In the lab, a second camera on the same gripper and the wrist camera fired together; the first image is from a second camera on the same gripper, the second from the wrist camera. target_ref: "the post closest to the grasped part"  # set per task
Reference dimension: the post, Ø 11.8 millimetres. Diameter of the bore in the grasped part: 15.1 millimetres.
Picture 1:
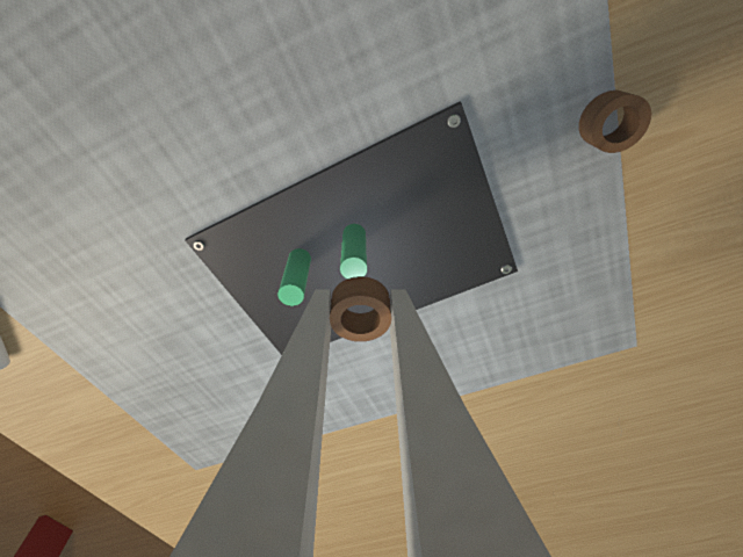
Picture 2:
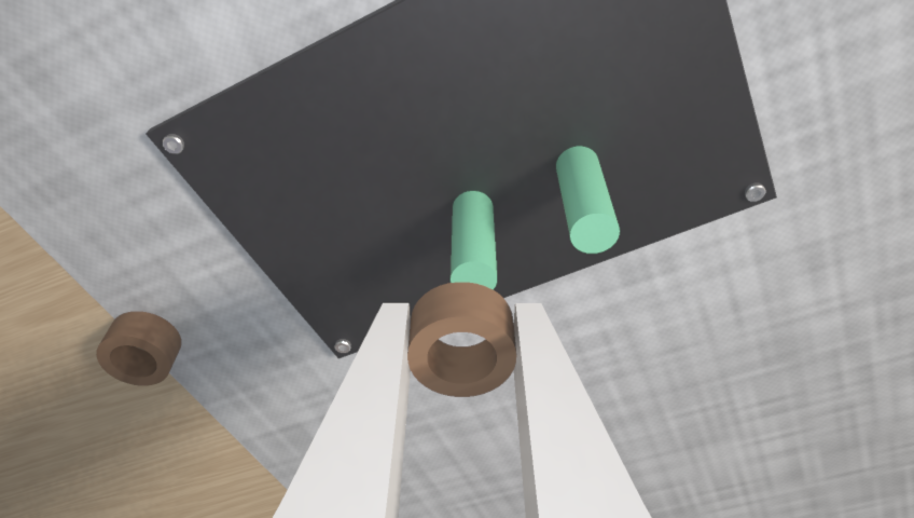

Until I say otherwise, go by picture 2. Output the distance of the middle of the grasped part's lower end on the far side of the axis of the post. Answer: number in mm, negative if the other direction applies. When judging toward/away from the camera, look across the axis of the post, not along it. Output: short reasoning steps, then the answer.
Picture 2: leading end at (462, 322), post at (473, 279)
Picture 1: leading end at (360, 299), post at (353, 269)
Let g be the gap along the axis, d the offset away from picture 2's camera, and s the offset to the right in picture 2
s ≈ -2.9 mm
In picture 2 it looks 9.7 mm out along the axis: 0.63 g + 0.77 d + 0.01 s = 9.7
In picture 1 it looks 12.1 mm out along the axis: 0.54 g - 0.84 d + 0.03 s = 12.1
Solving: g = 18.6 mm, d = -2.6 mm
Answer: -2.6
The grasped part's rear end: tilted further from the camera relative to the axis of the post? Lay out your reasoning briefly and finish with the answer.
Leading end at (462, 322)
10 mm back along its center line: (462, 351)
If it were straight, that would be at (461, 353)
The difference has a component of 1.5 px nearer to the camera
At about 3.26 px/mm, that's 1.5 / 3.26 = 0.5 mm
Its rear end leans asin(0.5 / 10) = 3° that way, so its leading end points further from the camera
Answer: no
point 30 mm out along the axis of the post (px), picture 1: (352, 312)
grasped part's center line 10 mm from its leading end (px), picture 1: (360, 316)
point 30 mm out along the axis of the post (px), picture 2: (475, 366)
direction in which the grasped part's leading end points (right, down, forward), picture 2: [0.00, -0.58, 0.82]
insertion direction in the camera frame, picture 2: [0.00, -0.61, 0.79]
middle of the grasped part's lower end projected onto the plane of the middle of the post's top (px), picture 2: (462, 272)
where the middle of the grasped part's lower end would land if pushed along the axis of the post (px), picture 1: (360, 273)
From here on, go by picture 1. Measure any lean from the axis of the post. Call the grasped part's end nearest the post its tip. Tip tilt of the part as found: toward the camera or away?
As found, the tip is tilted 3° toward the camera.
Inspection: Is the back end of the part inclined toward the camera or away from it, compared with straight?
The back end is inclined 3° away from the camera.
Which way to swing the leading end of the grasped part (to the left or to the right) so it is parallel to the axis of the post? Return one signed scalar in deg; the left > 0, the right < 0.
0
